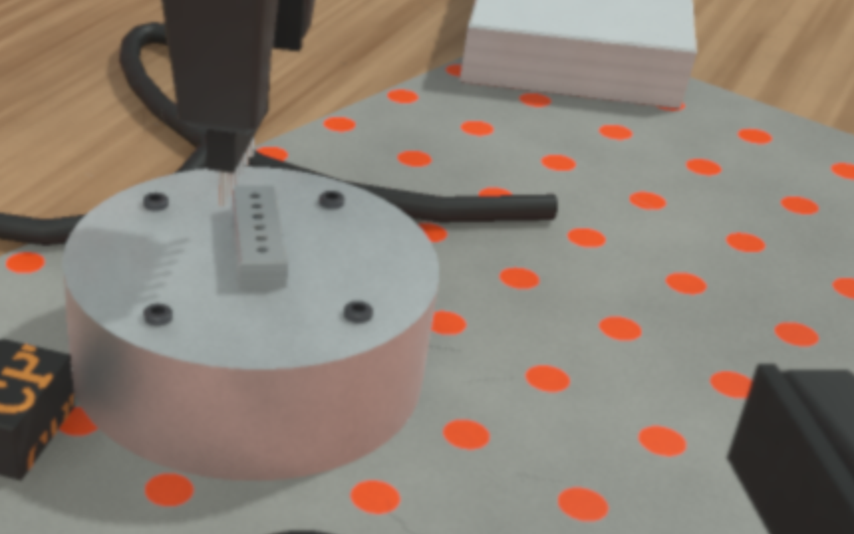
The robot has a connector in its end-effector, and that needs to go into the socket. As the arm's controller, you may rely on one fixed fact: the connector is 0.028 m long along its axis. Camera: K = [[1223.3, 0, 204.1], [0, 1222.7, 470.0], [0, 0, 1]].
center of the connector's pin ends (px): (236, 178)
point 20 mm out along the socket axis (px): (263, 107)
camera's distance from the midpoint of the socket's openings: 20.8 cm
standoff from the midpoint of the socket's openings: 8.3 mm
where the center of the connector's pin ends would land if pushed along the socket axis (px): (235, 224)
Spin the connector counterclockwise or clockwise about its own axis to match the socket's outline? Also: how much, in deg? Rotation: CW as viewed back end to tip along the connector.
counterclockwise, 17.6°
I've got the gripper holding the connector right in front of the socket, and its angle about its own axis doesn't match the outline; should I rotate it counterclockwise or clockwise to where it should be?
Rotate it 17.6° counterclockwise.
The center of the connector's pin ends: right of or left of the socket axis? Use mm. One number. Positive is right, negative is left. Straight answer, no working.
-3.9
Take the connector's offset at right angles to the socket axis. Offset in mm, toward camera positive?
1.1 mm
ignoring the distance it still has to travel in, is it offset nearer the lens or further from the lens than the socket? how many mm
nearer the lens, 1.1 mm
